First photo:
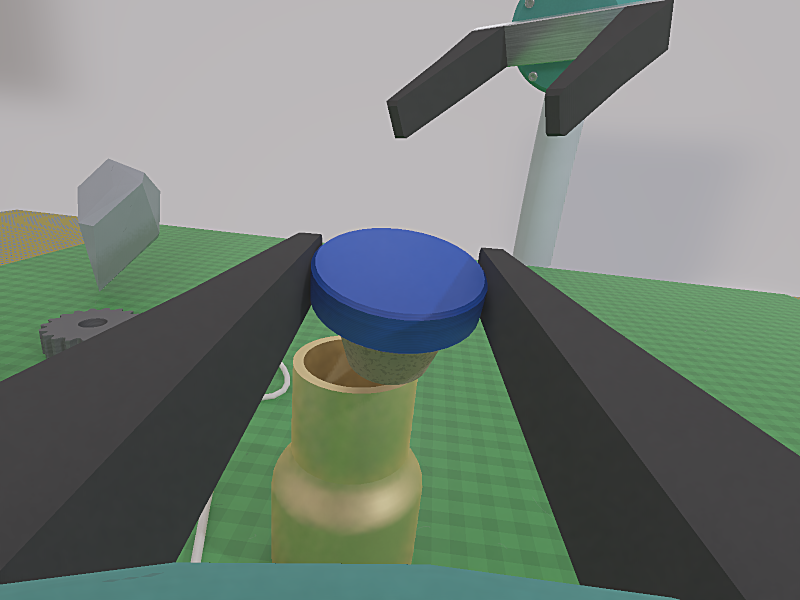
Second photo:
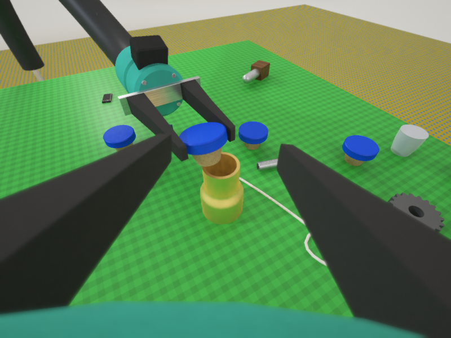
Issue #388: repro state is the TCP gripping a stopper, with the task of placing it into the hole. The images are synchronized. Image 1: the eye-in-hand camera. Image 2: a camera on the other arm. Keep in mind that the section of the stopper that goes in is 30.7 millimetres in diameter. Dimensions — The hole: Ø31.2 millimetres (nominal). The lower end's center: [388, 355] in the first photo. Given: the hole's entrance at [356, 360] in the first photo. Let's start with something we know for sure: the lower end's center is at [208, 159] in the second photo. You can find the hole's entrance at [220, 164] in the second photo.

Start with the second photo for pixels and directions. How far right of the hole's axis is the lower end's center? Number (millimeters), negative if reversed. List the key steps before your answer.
Lower end at [208, 159], hole at [220, 164]
Gap along the axis ≈ 6.0 mm
Pushed straight in, it lands at [209, 164]
Its miss has a component of 11.5 px left
Scale that way ≈ 1.03 px/mm
Offset = 11.5 / 1.03 = 11.2 mm
Final answer: -11.2

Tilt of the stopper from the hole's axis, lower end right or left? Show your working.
Lower end at [208, 159]
20 mm back along its center line: [204, 141]
If it were straight, that would be at [207, 143]
The difference has a component of 3.3 px left
At about 1.11 px/mm, that's 3.3 / 1.11 = 3.0 mm
Its back end leans asin(3.0 / 20) = 9° that way, so its lower end points right
Final answer: Right

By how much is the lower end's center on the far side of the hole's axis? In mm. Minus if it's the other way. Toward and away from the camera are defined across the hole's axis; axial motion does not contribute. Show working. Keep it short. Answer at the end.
The second photo: lower end at [208, 159], hole at [220, 164]
The first photo: lower end at [388, 355], hole at [356, 360]
Let g be the gap along the axis, d the offset away from the second photo's camera, and s the offset to the right in the second photo
s ≈ -11.2 mm
In the second photo it looks 5.3 mm out along the axis: 0.7 g + 0.71 d + 0.03 s = 5.3
In the first photo it looks 1.9 mm out along the axis: 0.89 g - 0.39 d + 0.24 s = 1.9
Solving: g = 6.0 mm, d = 2.0 mm
Final answer: 2.0

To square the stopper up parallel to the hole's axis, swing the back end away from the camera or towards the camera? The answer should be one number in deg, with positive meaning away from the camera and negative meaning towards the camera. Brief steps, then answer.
Lower end at [208, 159]
20 mm back along its center line: [204, 141]
If it were straight, that would be at [207, 143]
The difference has a component of 2.9 px away from the camera
At about 0.71 px/mm, that's 2.9 / 0.71 = 4.1 mm
Its back end leans asin(4.1 / 20) = 12° that way, so its lower end points towards the camera
Final answer: -12
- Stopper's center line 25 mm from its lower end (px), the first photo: [398, 279]
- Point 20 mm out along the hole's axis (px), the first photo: [361, 297]
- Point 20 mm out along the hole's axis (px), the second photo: [220, 149]
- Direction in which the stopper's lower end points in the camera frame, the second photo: [0.17, 0.81, 0.57]
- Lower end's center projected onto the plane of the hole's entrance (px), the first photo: [386, 374]

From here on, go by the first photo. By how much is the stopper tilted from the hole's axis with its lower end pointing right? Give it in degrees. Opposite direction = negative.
-1
